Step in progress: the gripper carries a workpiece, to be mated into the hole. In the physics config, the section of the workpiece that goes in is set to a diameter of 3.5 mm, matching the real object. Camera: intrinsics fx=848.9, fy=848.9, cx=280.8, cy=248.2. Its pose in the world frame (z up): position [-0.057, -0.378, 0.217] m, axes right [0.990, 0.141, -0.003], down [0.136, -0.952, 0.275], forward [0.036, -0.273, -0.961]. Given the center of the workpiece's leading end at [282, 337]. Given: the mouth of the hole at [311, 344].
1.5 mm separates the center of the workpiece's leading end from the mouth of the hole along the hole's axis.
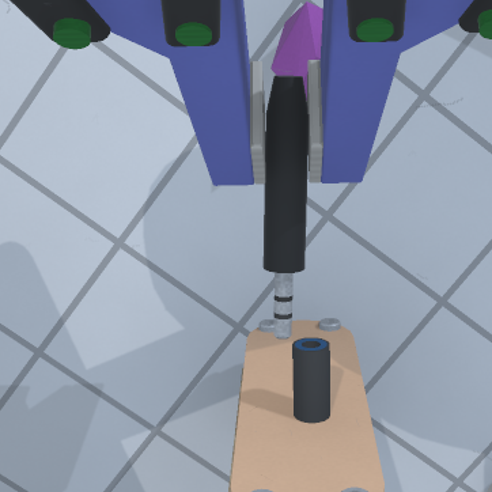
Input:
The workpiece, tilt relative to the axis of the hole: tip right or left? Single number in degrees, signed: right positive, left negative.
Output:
-3
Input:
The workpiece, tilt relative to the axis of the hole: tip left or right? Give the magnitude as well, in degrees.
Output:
left, 3°
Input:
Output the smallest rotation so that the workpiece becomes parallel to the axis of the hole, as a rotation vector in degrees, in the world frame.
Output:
[2, 0, 3]
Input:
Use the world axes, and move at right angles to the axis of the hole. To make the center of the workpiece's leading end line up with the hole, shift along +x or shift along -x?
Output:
+x
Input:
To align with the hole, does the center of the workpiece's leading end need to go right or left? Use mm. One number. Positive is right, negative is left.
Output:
6
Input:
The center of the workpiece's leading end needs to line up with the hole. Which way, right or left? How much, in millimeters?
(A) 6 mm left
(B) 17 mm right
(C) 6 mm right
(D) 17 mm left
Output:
C
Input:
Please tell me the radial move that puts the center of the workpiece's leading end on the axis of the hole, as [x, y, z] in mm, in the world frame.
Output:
[5.4, 0.9, 0.4]
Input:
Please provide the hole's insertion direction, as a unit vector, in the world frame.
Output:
[0.16, -0.99, 0.00]
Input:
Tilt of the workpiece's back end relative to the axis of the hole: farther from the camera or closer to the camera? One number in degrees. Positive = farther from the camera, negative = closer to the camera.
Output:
2
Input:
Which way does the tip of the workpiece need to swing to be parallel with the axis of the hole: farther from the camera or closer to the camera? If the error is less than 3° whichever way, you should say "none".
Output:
none
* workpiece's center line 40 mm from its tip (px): [287, 130]
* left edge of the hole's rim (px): [301, 344]
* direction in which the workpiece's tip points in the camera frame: [-0.02, 0.97, 0.24]
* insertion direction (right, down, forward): [0.02, 0.96, 0.27]
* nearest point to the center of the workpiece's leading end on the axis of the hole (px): [310, 337]
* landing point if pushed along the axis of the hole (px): [282, 344]
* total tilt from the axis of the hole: 3°
